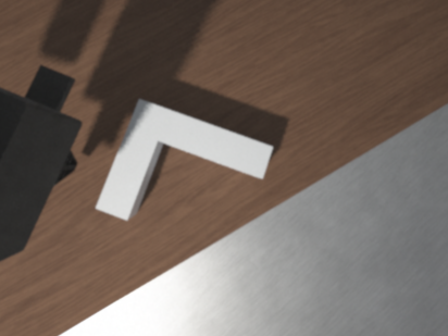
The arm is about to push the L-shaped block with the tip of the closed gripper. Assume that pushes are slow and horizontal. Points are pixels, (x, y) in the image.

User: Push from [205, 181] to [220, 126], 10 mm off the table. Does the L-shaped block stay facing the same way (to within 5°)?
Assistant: No
